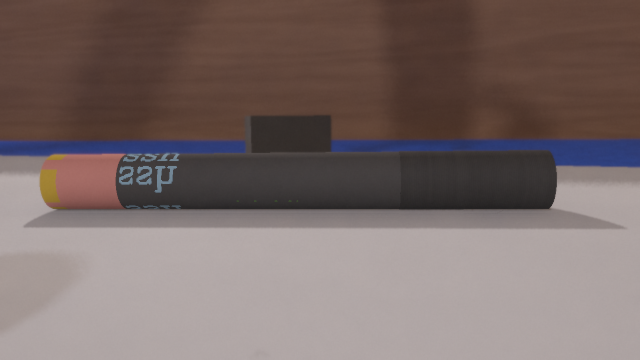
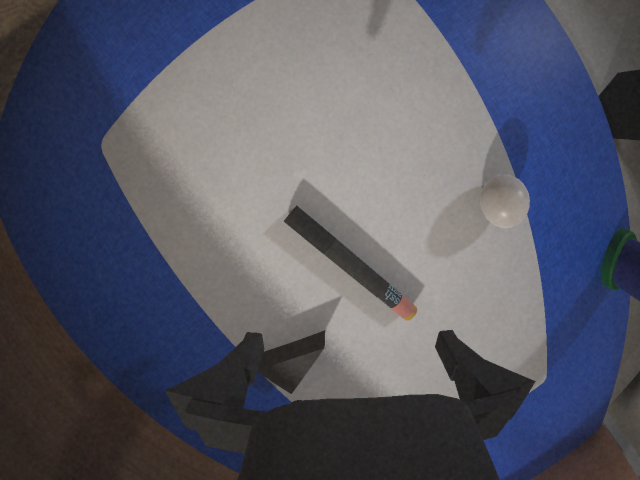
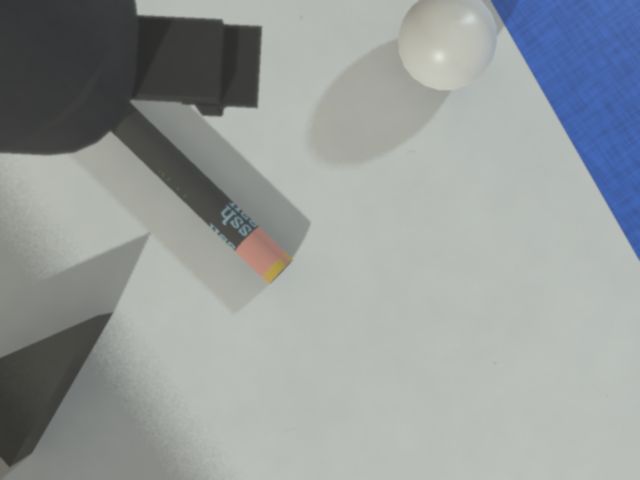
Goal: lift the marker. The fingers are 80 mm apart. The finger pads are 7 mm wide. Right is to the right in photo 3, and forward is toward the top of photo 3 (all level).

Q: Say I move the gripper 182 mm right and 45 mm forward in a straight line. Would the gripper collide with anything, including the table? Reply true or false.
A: false
